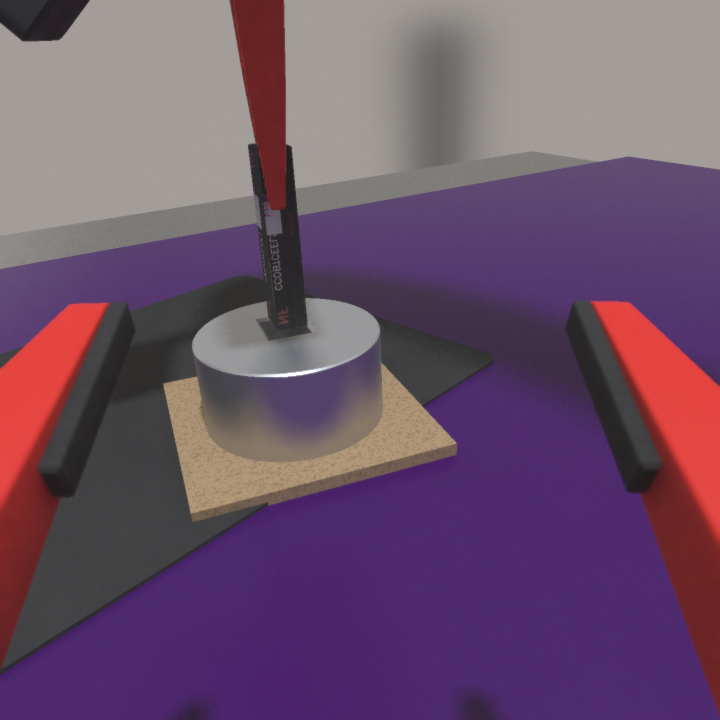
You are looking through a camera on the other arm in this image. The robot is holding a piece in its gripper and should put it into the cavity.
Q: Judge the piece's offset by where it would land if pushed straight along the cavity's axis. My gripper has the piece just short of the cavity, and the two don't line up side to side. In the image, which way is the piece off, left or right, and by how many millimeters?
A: Right, 1.3 mm

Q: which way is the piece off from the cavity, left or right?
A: right

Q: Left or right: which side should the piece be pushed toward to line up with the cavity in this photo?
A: left

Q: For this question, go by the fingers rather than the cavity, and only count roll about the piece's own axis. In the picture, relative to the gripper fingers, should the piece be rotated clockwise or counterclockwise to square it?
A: It should be rotated clockwise.

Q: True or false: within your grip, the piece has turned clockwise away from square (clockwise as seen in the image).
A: False

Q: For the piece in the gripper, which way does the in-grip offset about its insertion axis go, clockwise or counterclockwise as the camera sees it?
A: counterclockwise

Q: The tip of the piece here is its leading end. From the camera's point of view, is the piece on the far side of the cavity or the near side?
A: The near side

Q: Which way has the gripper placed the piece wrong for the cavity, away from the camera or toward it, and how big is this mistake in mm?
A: Toward the camera, 10.3 mm.

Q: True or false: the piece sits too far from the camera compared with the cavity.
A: False
